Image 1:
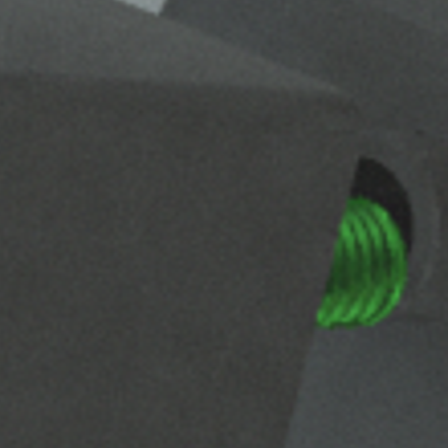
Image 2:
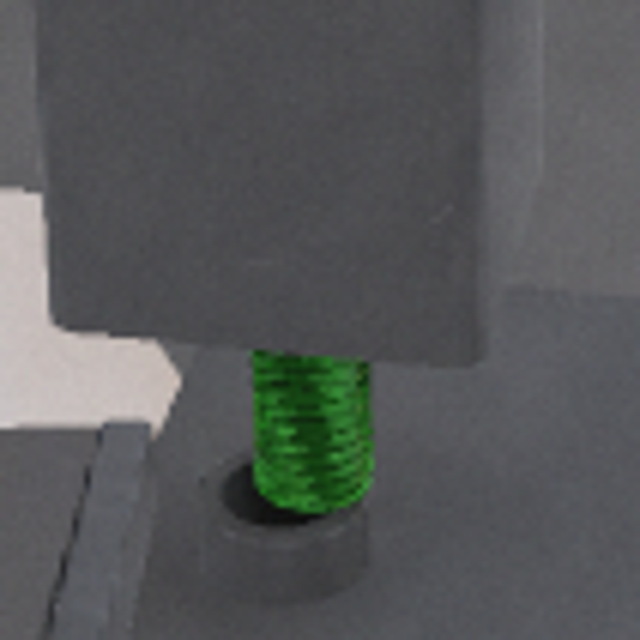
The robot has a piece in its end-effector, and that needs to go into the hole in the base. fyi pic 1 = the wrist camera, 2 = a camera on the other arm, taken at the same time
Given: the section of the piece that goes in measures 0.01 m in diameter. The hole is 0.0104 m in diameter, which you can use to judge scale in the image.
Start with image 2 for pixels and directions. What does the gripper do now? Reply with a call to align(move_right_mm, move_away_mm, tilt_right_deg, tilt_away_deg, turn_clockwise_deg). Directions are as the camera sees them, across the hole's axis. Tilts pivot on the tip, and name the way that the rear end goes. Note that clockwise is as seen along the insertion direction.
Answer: align(-2.7, -0.6, 0, 0, 0)
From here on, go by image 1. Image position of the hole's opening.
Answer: [358, 225]
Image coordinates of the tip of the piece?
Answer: [358, 262]
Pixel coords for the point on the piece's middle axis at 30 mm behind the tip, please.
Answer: [65, 255]
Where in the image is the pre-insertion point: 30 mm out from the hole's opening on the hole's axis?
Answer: [67, 215]
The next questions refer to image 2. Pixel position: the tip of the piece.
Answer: [315, 481]
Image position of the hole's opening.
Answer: [282, 491]
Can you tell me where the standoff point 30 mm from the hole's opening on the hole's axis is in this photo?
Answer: [270, 177]
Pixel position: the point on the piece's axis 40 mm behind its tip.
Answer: [301, 51]
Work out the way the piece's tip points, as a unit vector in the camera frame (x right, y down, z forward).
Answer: [0.00, 0.85, 0.53]
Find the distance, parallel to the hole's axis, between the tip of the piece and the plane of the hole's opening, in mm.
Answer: 0.5 mm
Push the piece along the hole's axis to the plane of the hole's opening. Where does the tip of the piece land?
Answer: [315, 485]
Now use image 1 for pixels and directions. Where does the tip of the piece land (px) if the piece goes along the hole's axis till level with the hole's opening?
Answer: [362, 262]
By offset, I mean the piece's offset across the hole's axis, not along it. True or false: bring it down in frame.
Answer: False
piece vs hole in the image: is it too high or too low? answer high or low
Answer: low
